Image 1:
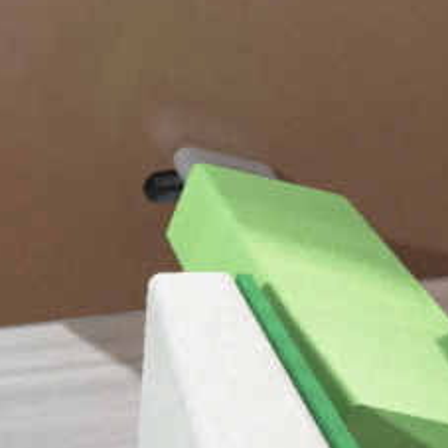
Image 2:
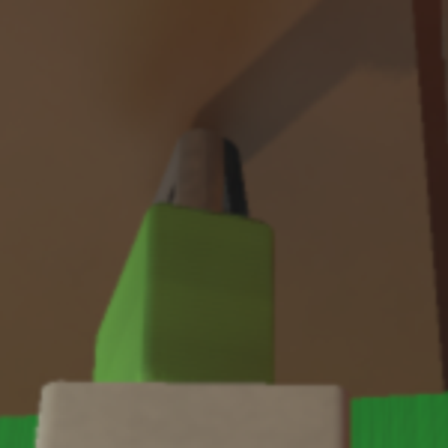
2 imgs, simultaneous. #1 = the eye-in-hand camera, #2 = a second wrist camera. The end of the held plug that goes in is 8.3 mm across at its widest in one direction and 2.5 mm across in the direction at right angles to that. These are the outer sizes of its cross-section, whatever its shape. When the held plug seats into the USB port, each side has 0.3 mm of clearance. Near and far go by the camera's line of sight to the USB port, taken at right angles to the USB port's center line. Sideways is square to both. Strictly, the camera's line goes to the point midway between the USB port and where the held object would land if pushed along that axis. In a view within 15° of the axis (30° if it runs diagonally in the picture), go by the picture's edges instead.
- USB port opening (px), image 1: (197, 183)
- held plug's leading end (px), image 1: (221, 166)
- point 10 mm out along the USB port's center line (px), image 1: (241, 252)
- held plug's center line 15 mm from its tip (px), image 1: (297, 279)
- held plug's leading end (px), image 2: (186, 174)
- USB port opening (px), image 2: (217, 188)
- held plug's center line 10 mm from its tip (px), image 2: (182, 323)
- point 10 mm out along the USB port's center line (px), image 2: (212, 337)
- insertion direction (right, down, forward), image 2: [0.00, -0.66, 0.75]
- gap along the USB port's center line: 0.5 mm
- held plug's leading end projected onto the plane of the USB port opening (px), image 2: (186, 168)
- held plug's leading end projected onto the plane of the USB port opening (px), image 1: (219, 164)
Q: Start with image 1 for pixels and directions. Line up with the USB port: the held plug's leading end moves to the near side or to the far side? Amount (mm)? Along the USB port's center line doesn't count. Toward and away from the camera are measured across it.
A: 0.5 mm to the far side
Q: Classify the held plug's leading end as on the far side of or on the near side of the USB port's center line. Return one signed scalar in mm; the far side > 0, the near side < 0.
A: -0.5
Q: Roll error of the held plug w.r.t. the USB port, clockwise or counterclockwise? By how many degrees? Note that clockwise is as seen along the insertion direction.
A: 22° clockwise
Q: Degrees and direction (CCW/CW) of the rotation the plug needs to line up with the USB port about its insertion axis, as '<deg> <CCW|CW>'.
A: 22 CCW
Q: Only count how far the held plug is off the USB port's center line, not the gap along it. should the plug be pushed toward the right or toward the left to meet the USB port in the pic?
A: toward the left
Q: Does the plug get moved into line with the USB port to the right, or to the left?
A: left
